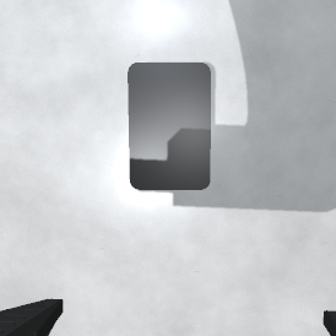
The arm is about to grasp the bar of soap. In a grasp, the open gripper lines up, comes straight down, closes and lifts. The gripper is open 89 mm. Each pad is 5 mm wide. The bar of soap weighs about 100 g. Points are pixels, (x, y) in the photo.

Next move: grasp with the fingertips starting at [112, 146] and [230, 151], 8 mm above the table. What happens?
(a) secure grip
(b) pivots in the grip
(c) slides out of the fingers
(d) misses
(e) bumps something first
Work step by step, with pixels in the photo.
Way in: clear.
The fingers overlap it by 18 mm from their tips.
Width at the pads: 57 mm
Once gripped, the pads press on it head-on.
Weight: about 100 g
Center of mass: [171, 127], 16 mm horizontally from the middle of where it's gripped
The pads can hold that.
Answer: a
